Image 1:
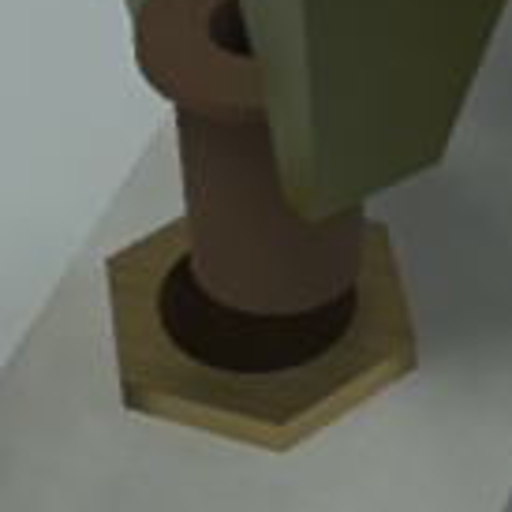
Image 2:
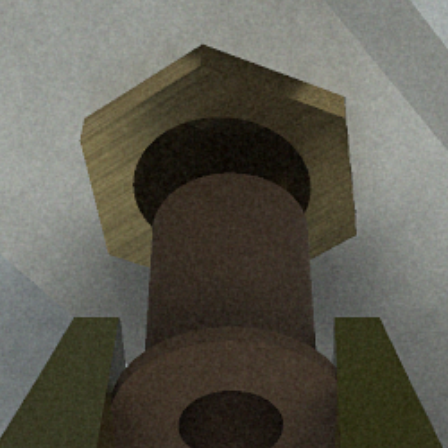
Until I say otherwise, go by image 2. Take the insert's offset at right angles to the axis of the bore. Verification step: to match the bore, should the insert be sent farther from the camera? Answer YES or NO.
NO

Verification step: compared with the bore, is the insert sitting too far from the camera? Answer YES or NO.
YES

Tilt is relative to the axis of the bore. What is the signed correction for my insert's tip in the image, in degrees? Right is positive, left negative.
2°

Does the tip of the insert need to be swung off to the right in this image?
Yes.

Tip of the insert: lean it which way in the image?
Right

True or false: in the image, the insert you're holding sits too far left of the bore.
False

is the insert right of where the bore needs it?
yes
